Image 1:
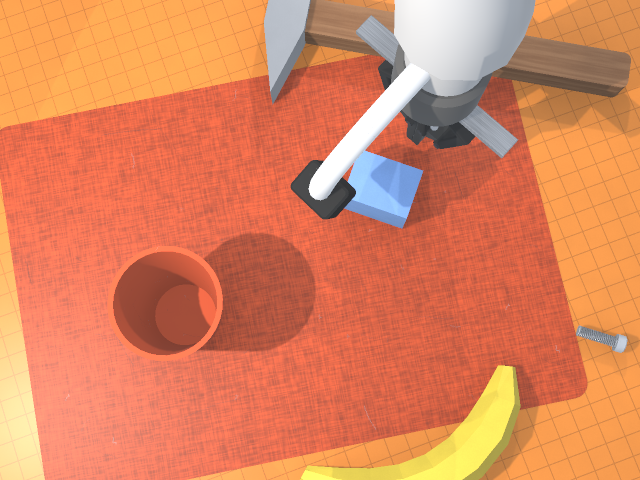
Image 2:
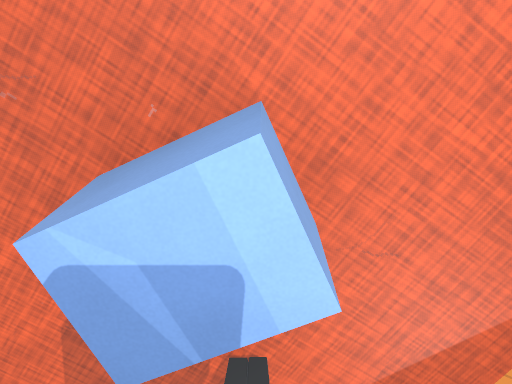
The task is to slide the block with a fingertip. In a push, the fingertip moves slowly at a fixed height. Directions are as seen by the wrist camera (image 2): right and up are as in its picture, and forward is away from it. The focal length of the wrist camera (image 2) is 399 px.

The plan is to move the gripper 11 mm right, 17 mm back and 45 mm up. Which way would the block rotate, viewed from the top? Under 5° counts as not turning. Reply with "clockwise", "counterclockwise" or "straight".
counterclockwise

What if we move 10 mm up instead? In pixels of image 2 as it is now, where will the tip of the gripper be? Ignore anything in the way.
(249, 346)
